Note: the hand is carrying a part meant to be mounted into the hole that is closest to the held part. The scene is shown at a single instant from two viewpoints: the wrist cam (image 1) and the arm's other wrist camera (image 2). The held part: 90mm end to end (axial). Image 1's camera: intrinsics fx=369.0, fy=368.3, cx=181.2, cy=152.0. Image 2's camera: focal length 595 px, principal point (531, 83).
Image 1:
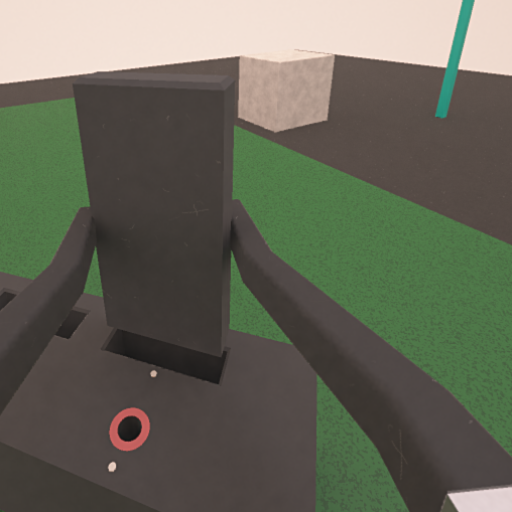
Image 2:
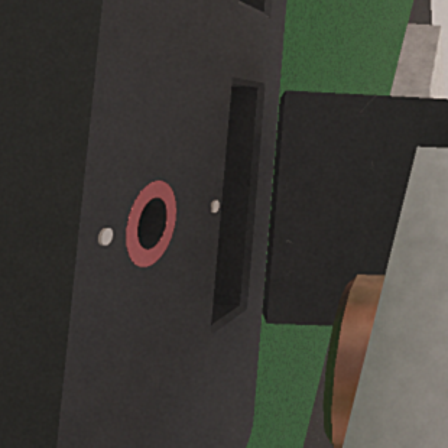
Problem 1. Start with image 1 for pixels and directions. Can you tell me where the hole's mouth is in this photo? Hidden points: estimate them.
(165, 348)
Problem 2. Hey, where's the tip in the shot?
(167, 329)
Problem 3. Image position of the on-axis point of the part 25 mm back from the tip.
(164, 273)
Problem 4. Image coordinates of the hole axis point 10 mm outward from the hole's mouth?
(163, 327)
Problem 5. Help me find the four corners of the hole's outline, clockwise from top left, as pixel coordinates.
(120, 320), (227, 349), (218, 382), (103, 348)
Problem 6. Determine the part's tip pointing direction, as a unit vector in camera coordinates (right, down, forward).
[0.03, 0.93, 0.38]
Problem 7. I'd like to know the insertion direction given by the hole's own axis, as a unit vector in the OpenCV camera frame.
[0.03, 0.93, 0.38]
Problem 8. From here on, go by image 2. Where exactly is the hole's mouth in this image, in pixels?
(240, 199)
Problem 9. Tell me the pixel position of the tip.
(280, 200)
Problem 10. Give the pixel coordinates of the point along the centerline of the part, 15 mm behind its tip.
(360, 204)
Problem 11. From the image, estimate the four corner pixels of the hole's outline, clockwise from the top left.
(234, 83), (263, 87), (245, 305), (213, 327)
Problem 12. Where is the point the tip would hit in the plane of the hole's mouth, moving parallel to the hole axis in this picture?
(246, 199)
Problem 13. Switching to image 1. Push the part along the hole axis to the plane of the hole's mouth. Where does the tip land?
(168, 343)
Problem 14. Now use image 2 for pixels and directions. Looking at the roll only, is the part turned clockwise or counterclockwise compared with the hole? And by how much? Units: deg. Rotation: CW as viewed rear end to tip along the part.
0°
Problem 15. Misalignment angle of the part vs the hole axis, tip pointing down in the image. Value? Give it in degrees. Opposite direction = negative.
0
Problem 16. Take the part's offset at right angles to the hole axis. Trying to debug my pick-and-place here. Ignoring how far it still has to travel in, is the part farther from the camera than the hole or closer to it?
Farther
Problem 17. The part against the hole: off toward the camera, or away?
away
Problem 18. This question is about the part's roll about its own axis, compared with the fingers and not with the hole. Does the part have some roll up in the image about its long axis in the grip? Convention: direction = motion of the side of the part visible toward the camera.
Yes
